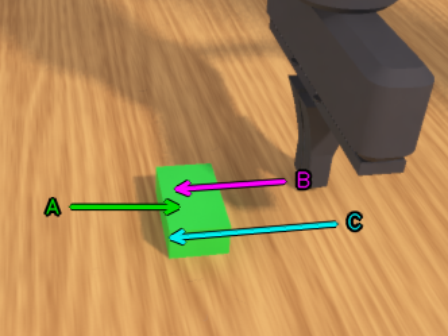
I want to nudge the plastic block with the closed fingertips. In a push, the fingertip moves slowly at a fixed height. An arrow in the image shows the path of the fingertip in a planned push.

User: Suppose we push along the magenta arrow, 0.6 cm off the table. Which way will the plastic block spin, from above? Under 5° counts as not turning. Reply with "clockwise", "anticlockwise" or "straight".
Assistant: anticlockwise
